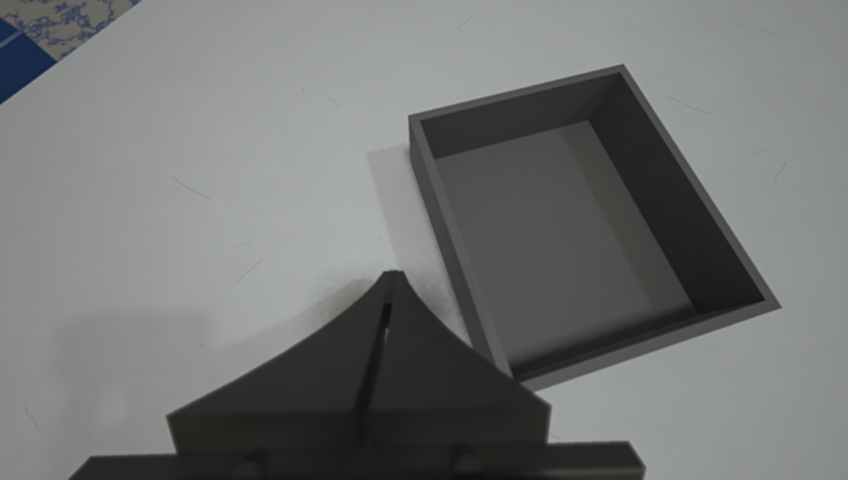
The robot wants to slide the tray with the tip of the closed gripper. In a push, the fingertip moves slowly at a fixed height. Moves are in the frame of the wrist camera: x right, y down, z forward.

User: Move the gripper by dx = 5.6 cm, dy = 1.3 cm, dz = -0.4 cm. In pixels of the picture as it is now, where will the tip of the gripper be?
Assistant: (535, 314)

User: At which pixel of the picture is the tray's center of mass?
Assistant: (555, 225)

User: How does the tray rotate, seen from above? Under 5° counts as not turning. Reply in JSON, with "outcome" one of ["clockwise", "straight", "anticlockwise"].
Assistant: {"outcome": "anticlockwise"}

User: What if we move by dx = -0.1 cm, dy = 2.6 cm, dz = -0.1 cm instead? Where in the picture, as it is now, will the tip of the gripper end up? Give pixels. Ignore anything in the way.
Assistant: (391, 344)

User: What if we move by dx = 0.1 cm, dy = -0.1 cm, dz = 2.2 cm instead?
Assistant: (400, 274)

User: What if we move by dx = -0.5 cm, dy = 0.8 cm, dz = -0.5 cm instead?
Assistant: (381, 303)

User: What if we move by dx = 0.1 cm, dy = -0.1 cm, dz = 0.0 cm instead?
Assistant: (397, 278)

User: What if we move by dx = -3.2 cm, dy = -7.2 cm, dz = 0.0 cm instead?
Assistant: (314, 103)
